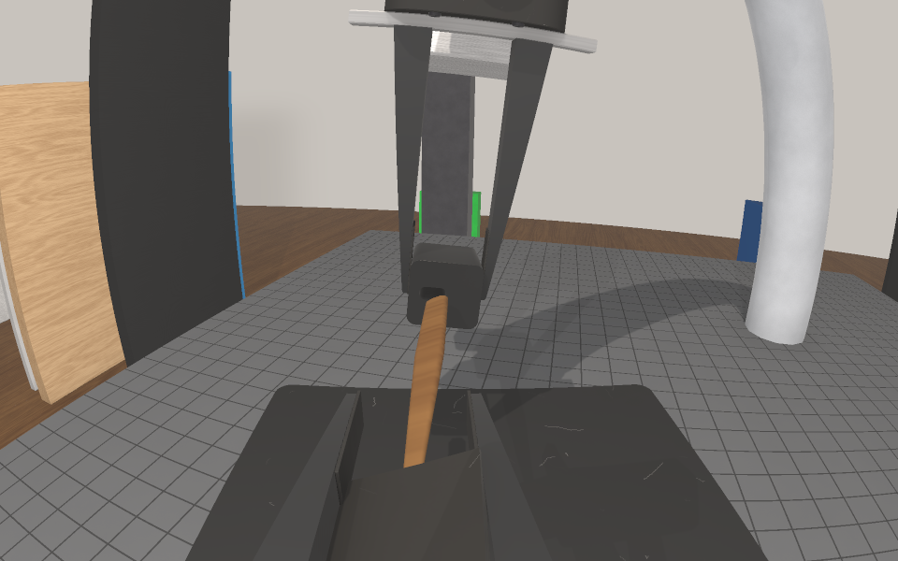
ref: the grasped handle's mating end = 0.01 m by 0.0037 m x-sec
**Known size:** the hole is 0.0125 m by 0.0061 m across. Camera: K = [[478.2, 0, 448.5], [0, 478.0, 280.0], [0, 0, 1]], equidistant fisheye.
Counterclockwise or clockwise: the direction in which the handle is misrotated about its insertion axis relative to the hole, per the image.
counterclockwise
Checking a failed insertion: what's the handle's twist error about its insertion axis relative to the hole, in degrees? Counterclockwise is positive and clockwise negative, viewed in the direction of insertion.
26.1°
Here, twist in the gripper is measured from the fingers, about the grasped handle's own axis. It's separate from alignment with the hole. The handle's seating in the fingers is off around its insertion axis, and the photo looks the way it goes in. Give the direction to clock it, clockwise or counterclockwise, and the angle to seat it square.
clockwise, 20.3°
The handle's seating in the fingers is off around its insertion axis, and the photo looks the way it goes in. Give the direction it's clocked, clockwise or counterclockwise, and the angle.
counterclockwise, 20.3°
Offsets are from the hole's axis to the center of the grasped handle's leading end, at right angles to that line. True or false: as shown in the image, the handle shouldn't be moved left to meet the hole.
False
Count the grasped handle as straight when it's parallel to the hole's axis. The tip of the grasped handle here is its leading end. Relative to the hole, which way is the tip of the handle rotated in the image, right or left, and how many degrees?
Right, 2.8 degrees
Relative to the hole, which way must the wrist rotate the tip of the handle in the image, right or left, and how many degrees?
Left, 2.8 degrees
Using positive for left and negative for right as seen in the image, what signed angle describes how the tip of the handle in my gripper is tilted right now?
-2.8°
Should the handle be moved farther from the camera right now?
Yes
